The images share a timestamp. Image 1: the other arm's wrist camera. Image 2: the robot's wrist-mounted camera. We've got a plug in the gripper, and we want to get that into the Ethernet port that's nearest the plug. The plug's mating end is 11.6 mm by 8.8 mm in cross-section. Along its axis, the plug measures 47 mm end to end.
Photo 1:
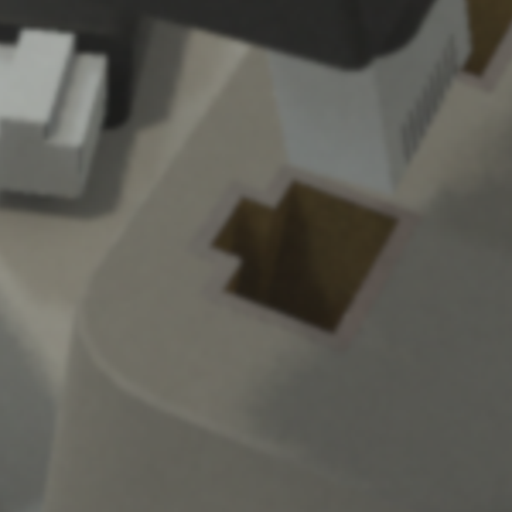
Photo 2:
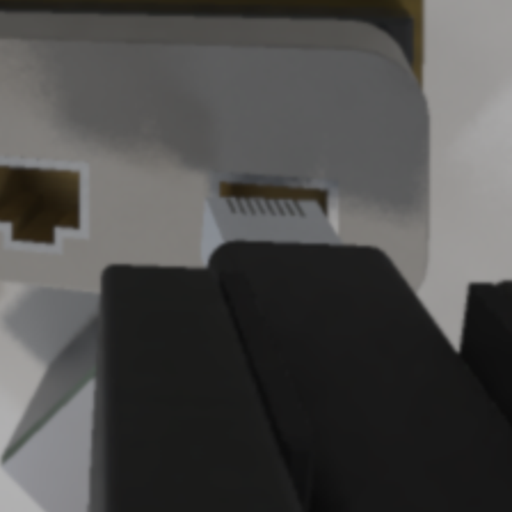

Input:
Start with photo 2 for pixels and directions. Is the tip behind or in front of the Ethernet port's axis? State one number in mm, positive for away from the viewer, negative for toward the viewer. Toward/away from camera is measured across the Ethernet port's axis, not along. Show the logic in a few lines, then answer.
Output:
Photo 2: tip at (257, 227), Ethernet port at (272, 216)
Photo 1: tip at (381, 109), Ethernet port at (312, 255)
Let g be the gap along the axis, d the offset away from photo 2's camera, and s the offset to the right in photo 2
s ≈ -1.3 mm
In photo 2 it looks 1.5 mm out along the axis: 0.27 g + 0.96 d + 0.02 s = 1.5
In photo 1 it looks 9.3 mm out along the axis: 0.76 g + 0.28 d - 0.59 s = 9.3
Solving: g = 11.9 mm, d = -1.7 mm
Answer: -1.7
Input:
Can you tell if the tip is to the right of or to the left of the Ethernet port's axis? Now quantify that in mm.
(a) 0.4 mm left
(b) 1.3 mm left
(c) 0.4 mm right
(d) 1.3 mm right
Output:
b
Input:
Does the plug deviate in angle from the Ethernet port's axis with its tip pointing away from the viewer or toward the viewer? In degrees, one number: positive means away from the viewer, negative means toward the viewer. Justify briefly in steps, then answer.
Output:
Tip at (257, 227)
30 mm back along its center line: (345, 406)
If it were straight, that would be at (228, 332)
The difference has a component of 39.9 px away from the viewer
At about 12.42 px/mm, that's 39.9 / 12.42 = 3.2 mm
Its back end leans asin(3.2 / 30) = 6° that way, so its tip points toward the viewer
Answer: -6
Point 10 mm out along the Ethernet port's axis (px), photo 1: (340, 130)
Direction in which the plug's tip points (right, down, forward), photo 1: [0.20, 0.68, 0.71]
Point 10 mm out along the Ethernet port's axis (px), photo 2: (266, 240)
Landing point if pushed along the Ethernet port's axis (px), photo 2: (265, 199)
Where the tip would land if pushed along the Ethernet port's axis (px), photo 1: (346, 258)
